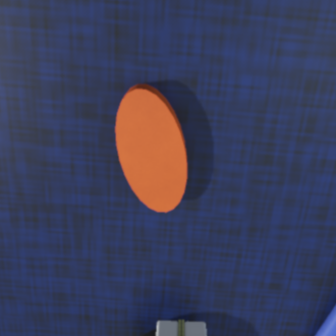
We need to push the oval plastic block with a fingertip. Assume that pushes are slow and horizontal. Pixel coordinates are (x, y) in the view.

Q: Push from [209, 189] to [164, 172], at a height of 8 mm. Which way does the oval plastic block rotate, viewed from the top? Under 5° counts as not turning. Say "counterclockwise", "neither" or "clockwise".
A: clockwise
